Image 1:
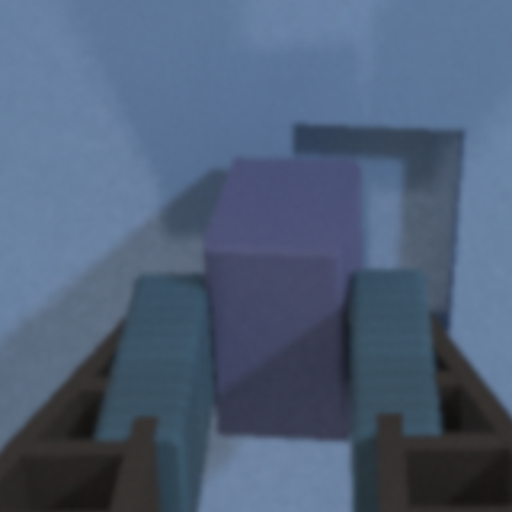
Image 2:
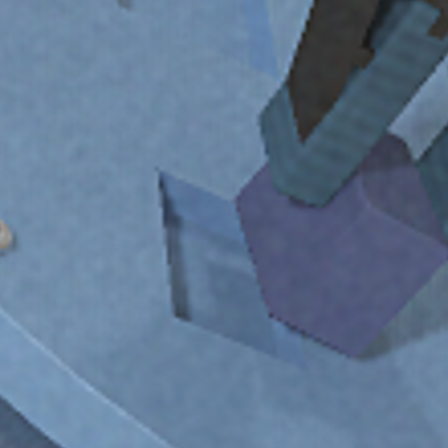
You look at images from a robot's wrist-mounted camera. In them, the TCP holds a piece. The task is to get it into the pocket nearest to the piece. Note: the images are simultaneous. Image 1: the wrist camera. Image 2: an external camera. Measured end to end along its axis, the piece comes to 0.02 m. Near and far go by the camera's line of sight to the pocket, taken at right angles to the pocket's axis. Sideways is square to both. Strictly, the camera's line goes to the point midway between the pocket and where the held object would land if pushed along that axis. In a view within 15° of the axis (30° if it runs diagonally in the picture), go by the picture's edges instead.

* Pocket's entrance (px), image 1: (372, 242)
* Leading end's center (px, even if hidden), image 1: (301, 249)
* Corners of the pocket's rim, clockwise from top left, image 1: (293, 123), (465, 130), (448, 355), (285, 348)
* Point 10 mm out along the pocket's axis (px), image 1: (374, 284)
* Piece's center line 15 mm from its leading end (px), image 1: (283, 321)
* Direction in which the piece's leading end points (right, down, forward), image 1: [0.13, -0.42, 0.90]
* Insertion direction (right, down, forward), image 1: [0.02, -0.36, 0.93]
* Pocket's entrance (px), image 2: (230, 267)
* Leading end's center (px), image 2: (291, 280)
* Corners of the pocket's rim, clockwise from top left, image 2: (157, 169), (283, 223), (307, 370), (173, 316)
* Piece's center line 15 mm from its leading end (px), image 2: (363, 199)
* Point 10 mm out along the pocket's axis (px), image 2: (272, 213)
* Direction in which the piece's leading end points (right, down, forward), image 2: [-0.61, 0.66, 0.43]
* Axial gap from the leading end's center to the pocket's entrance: 1.6 mm
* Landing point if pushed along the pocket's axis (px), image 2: (284, 288)
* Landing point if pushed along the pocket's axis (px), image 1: (302, 242)
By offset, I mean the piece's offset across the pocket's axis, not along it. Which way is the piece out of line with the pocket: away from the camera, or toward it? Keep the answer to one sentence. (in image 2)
It is out of line away from the camera.
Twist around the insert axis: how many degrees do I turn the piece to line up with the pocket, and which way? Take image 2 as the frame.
4°, clockwise
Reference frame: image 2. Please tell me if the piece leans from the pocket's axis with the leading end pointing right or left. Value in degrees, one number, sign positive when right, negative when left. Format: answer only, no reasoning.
-3
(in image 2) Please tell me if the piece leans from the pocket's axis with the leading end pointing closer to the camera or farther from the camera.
Closer
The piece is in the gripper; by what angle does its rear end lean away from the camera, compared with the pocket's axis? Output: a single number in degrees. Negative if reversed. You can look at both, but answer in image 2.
+7
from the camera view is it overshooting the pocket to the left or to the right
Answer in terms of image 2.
to the right
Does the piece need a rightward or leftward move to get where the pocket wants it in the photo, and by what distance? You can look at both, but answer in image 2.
Leftward, 7.2 mm
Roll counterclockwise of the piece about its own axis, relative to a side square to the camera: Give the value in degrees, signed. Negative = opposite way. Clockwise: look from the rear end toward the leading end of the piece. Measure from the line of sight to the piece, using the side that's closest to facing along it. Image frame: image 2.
+34
